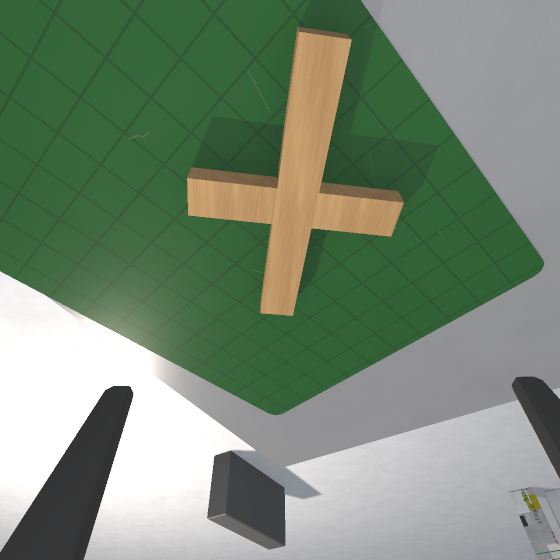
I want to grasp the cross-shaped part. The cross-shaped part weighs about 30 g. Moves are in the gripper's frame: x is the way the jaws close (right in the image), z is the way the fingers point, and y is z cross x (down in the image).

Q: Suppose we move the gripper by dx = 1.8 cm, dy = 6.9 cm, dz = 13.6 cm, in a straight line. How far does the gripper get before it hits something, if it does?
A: About 12.8 cm

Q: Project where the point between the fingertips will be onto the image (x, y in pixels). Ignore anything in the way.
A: (326, 268)

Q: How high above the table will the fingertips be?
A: -2.2 cm
